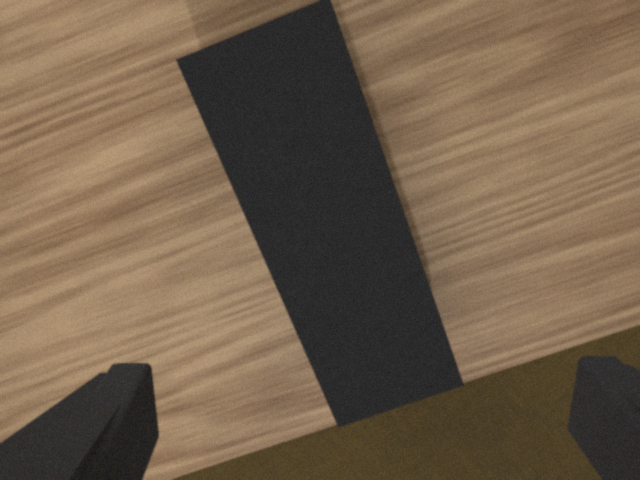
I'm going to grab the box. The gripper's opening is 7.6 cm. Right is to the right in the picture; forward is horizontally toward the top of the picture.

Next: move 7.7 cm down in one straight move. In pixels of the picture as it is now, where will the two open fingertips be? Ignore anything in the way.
[218, 255] and [462, 253]

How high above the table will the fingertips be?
4.0 cm

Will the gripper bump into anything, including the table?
No
